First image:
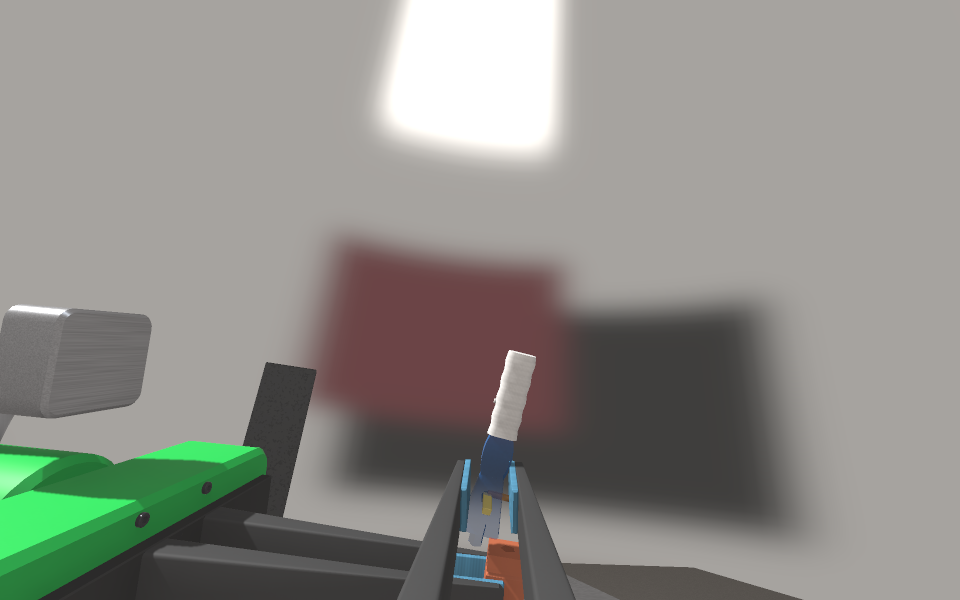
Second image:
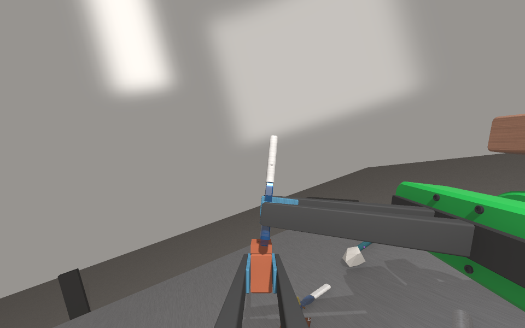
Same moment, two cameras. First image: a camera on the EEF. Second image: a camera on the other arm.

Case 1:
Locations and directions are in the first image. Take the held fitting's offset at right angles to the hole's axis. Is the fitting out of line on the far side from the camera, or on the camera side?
On the camera side, 3 mm.
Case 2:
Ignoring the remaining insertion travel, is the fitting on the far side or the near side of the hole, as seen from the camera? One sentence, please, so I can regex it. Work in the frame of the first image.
It is on the near side.
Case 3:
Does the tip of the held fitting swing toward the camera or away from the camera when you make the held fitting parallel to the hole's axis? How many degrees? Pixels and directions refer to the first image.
5° toward
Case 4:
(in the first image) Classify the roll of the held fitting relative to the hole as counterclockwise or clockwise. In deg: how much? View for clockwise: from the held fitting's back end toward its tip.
Unclear from this view: probably between 6° clockwise and 26° counterclockwise. I'd look again from closer, or from another side.
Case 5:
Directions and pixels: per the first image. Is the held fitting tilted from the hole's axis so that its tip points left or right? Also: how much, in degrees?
6° left
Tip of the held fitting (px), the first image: (475,542)
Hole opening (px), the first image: (507,548)
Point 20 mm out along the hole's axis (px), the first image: (515,494)
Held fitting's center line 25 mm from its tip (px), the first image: (491,478)
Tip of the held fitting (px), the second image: (264,245)
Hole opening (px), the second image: (261,241)
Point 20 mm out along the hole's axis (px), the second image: (261,212)
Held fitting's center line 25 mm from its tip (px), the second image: (267,206)
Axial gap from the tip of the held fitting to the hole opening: 1 mm
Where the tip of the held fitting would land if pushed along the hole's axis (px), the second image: (264,247)
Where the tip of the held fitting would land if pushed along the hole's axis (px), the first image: (474,545)
